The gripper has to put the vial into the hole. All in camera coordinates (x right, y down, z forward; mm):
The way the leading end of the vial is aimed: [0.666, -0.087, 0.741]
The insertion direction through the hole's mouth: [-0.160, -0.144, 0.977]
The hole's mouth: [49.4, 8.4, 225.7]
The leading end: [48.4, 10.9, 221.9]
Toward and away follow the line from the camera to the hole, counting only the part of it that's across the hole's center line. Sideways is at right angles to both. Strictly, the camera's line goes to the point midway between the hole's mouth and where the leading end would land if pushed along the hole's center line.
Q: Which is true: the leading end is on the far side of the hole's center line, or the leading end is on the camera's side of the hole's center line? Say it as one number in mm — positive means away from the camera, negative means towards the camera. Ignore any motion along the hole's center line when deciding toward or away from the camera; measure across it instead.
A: -0.6

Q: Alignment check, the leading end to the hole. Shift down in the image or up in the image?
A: up

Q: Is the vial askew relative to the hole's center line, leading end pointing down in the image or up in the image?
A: up

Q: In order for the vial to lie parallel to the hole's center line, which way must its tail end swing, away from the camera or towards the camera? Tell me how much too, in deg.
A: 48° away
